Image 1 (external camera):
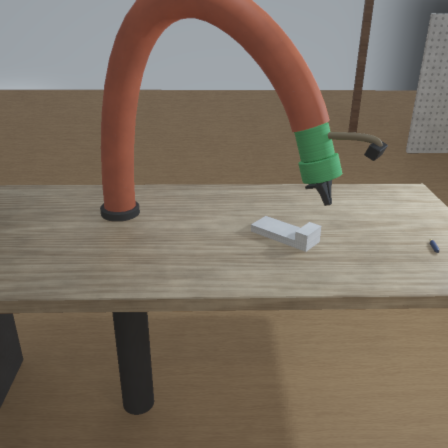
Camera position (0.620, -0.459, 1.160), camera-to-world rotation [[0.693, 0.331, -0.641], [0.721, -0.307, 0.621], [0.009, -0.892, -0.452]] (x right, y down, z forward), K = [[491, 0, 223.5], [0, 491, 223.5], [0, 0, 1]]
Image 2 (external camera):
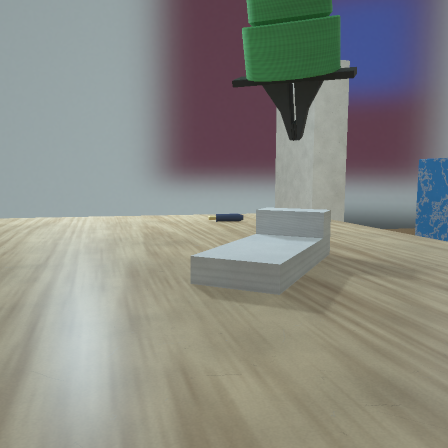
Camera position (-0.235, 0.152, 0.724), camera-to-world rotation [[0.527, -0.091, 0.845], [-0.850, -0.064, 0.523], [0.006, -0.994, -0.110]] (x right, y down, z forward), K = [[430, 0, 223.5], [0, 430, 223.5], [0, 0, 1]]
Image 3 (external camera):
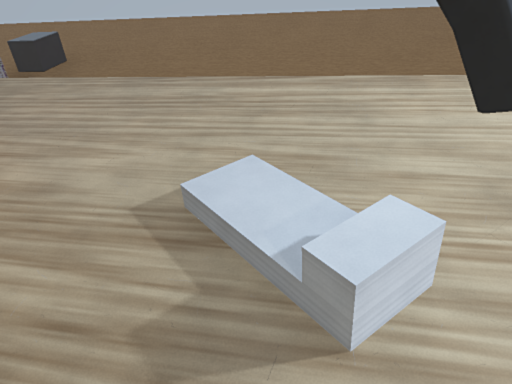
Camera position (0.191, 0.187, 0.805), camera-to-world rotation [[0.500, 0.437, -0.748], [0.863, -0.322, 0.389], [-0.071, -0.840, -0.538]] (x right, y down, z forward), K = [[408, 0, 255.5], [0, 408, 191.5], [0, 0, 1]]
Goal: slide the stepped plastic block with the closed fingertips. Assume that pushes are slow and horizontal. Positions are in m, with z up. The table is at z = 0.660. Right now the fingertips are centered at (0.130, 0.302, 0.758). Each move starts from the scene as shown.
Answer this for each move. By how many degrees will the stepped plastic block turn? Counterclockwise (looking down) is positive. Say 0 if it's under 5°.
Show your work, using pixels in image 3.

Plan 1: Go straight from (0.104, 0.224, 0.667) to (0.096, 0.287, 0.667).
Center of mass: (302, 231)
Path: (249, 367) to (363, 285)
Looking along the push, its line passes 0.043 m right of the center of mass.
Pushing on the right turns it counterclockwise.
Answer: 26

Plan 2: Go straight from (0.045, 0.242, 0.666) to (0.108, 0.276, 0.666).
Center of mass: (302, 231)
Path: (223, 263) to (363, 315)
Looking along the push, its line passes 0.033 m right of the center of mass.
Pushing on the right turns it counterclockwise.
Answer: 19

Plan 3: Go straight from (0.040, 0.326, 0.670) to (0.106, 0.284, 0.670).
Center of mass: (302, 231)
Path: (347, 197) to (374, 297)
Looking along the push, its line passes 0.028 m left of the center of mass.
Pushing on the left turns it clockwise.
Answer: -26
